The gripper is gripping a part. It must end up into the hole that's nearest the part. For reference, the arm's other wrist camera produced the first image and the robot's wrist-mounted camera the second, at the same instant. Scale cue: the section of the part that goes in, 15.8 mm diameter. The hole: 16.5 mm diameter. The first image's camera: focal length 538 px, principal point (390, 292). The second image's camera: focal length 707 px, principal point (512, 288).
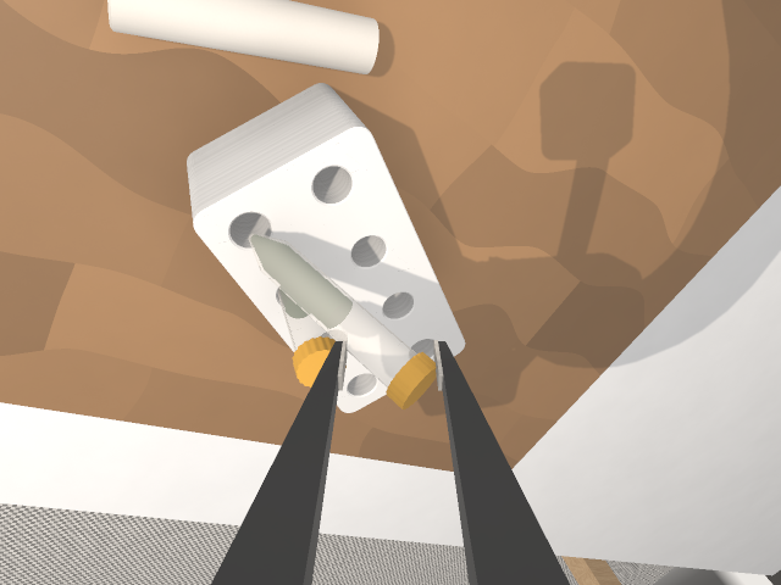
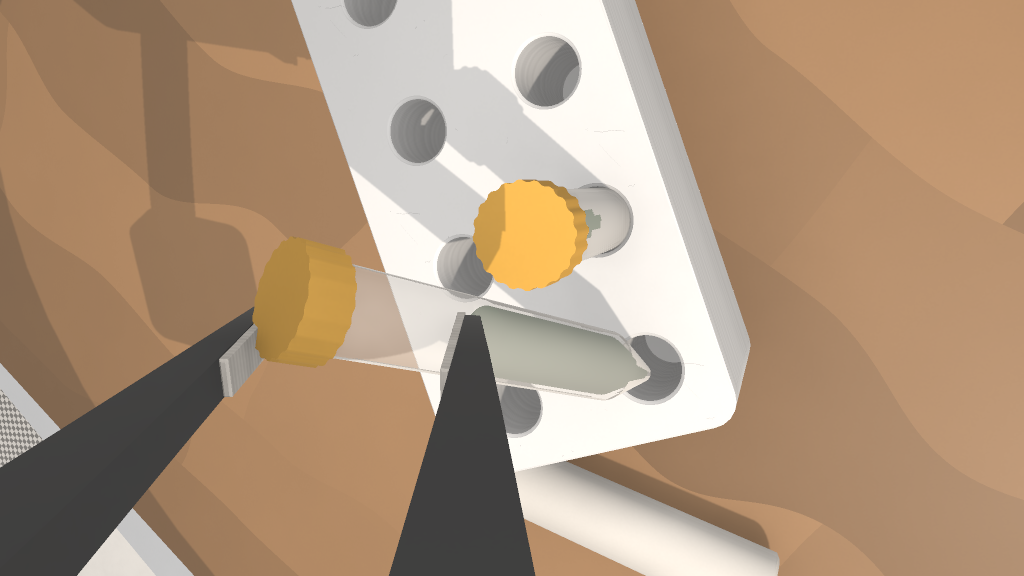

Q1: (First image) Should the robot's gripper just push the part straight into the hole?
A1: Not yet. Swing the part's tail end 27° left and 21° to the near side, pivoting on its tip. Then slide it straight in.
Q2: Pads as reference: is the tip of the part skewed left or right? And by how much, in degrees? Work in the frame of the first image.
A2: left, 46°
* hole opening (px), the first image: (251, 231)
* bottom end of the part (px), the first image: (252, 236)
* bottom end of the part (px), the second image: (643, 373)
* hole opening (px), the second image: (647, 369)
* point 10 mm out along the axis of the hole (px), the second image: (638, 379)
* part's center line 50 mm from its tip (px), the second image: (483, 340)
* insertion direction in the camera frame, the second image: [0.36, -0.14, 0.92]
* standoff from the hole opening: 4 mm
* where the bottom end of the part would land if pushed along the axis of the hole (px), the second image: (647, 369)
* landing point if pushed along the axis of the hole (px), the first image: (251, 231)
